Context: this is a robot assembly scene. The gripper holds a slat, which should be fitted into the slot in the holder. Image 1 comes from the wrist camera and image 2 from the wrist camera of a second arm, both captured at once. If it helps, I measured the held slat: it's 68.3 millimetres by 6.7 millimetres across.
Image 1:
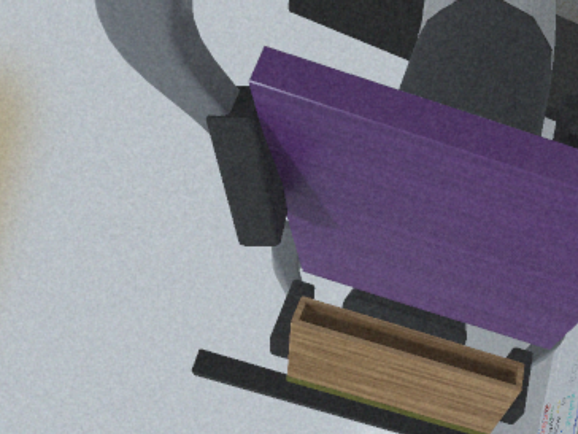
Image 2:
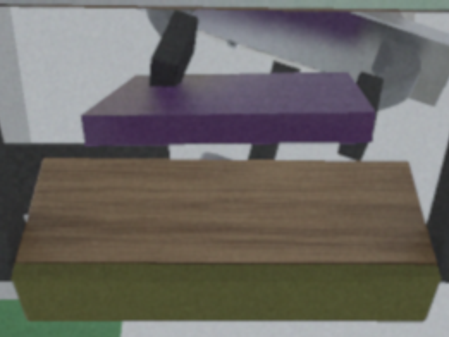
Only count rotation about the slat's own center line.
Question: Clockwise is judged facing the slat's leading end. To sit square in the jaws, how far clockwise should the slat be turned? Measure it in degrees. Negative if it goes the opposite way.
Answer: +17
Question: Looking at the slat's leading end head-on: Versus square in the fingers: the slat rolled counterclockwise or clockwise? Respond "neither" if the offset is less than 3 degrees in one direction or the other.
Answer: counterclockwise
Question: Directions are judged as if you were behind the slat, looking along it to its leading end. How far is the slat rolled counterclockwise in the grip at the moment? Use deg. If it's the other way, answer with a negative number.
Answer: -17
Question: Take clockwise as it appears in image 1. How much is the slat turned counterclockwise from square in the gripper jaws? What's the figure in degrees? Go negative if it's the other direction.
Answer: -17
